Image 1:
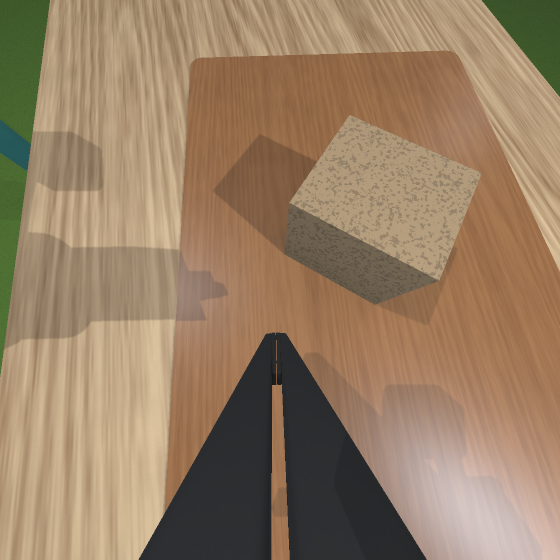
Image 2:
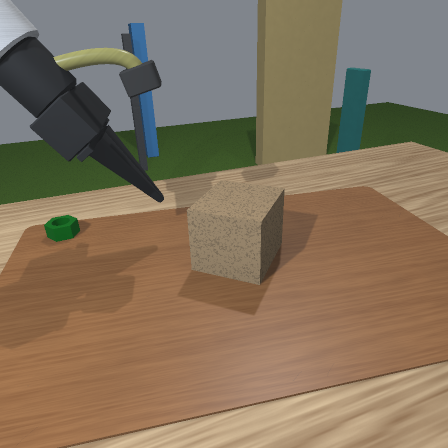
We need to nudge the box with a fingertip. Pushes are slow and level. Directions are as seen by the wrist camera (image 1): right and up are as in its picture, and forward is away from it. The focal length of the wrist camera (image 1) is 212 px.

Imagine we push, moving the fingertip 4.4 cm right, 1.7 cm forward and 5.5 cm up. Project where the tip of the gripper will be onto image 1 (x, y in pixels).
(351, 236)

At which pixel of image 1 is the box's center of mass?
(363, 221)

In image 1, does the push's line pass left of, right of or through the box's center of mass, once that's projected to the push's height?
Through it

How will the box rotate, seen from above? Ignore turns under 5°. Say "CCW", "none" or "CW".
none
